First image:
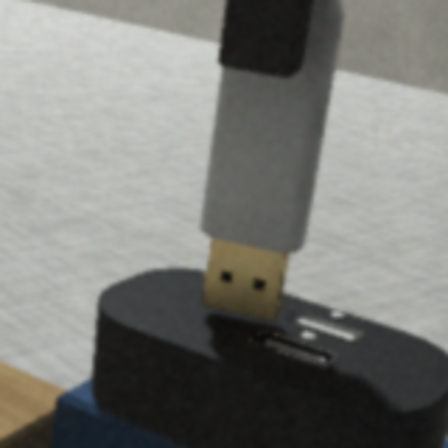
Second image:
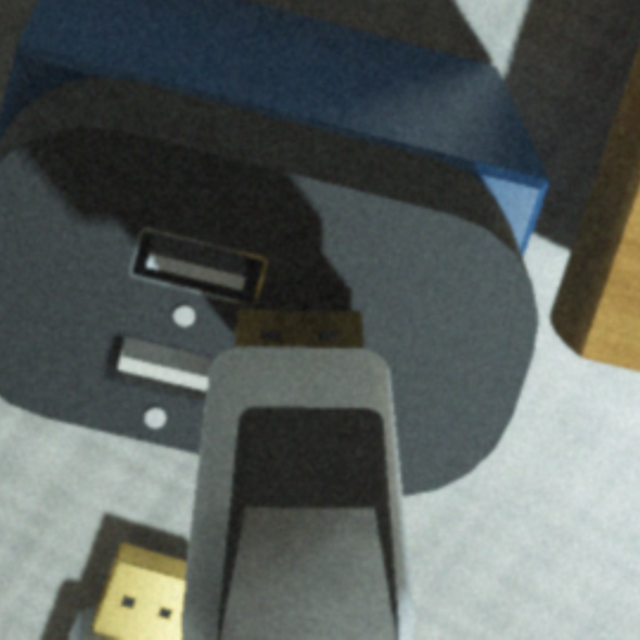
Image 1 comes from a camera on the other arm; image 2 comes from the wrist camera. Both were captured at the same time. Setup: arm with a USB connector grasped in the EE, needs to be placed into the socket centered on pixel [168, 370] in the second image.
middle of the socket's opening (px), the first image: (324, 325)
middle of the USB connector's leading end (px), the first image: (241, 309)
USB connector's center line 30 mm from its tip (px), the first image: (269, 125)
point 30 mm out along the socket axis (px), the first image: (352, 144)
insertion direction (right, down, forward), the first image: [-0.10, 0.96, 0.27]
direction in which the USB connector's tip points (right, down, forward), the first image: [-0.13, 0.95, 0.27]
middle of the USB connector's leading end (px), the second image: (299, 330)
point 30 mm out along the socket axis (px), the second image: (149, 542)
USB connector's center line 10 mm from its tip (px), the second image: (299, 379)
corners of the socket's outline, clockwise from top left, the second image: (114, 334), (235, 363), (222, 405), (102, 376)
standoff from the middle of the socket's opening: 1.9 mm
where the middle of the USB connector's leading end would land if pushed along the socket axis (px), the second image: (299, 321)
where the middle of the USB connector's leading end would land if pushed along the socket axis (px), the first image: (239, 320)

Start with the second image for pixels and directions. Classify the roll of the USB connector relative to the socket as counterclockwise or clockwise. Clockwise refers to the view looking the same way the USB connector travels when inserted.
counterclockwise

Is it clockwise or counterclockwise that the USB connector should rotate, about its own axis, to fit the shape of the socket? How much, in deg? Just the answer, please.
clockwise, 15.1°

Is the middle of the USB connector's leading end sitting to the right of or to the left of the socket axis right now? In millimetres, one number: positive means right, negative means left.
+12.7

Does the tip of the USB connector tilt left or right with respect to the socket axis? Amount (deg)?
right, 1.5°

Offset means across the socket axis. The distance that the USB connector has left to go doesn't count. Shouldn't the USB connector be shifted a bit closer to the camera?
No

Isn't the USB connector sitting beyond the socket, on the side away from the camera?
No
